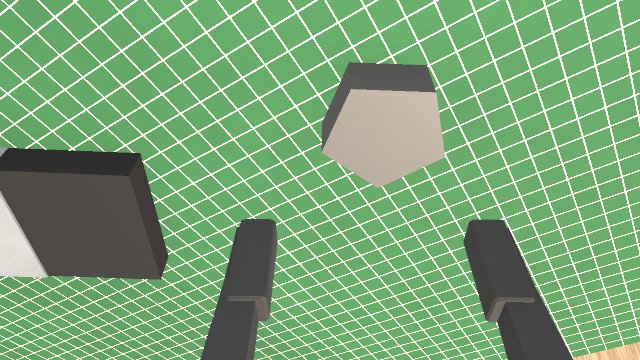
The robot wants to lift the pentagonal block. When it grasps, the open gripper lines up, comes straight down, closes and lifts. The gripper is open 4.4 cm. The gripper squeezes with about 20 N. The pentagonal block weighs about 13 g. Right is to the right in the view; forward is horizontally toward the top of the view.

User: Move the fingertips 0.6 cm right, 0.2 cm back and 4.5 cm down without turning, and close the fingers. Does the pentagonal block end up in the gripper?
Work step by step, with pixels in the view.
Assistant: Open fingertips: (310, 127) and (452, 126)
Their height above the table: 0.6 cm
Way in: clear.
The fingers overlap it by 1.0 cm from their tips.
Width at the pads: 3.6 cm
Once gripped, the pads press on it about 10° from head-on.
Weight: about 13 g
Center of mass: (383, 123), 0.3 cm horizontally from the middle of where it's gripped
The pads can hold that.
Answer: Yes.
